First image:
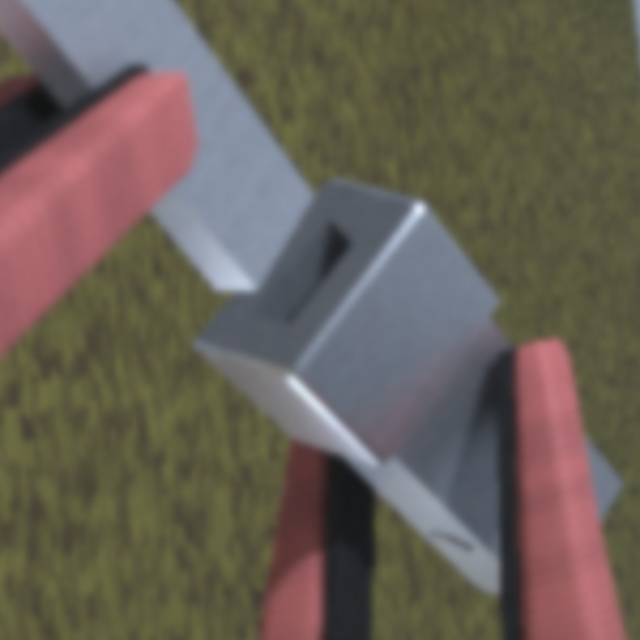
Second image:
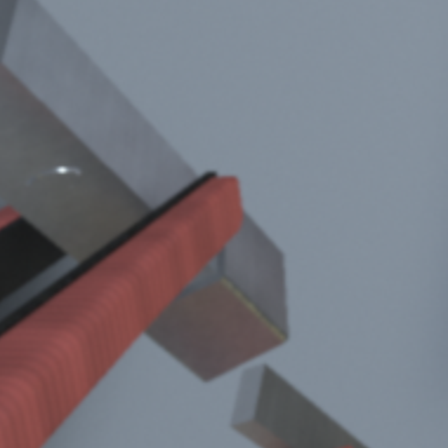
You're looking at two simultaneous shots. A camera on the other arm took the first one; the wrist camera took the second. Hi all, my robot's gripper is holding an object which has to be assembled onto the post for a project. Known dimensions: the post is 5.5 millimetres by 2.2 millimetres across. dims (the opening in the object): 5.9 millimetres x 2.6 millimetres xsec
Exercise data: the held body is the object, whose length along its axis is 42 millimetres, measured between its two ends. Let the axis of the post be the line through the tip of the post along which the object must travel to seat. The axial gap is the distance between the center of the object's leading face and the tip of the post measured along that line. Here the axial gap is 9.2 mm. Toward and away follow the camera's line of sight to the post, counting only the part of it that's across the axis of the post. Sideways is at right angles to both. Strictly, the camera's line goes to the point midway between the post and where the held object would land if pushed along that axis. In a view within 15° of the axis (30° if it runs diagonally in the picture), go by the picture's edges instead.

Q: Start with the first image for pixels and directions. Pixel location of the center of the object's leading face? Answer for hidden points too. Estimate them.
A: (310, 270)
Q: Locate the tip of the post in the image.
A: (267, 242)
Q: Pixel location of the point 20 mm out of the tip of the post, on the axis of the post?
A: (400, 413)
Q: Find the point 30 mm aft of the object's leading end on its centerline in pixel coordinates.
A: (493, 469)
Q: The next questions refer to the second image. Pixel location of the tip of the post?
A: (247, 394)
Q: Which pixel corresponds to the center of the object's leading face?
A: (246, 315)
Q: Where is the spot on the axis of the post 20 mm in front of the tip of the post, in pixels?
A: (140, 313)
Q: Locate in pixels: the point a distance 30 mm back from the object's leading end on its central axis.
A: (65, 141)
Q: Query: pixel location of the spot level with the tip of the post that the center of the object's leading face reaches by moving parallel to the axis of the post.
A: (287, 350)
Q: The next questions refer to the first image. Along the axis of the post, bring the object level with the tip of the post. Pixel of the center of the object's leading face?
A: (246, 185)
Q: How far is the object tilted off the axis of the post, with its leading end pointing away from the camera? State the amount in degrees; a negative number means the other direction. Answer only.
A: -1
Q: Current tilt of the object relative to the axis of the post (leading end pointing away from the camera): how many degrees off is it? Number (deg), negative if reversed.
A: -1
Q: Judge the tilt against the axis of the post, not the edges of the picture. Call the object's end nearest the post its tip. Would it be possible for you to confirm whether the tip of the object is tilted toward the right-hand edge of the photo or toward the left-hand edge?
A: It is tilted toward the left-hand edge.
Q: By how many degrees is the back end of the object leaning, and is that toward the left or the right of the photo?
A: 3°, toward the right.
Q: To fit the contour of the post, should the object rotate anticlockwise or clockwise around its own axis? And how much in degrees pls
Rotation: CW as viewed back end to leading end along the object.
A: Clockwise, 15°
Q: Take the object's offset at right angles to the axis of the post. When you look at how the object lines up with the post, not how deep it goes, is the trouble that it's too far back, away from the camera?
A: Yes
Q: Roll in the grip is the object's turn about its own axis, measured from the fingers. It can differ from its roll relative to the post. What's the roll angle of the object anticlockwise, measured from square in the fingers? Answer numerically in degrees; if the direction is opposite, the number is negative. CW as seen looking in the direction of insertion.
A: 31
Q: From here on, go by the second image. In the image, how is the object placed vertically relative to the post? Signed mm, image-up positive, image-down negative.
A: +5 mm
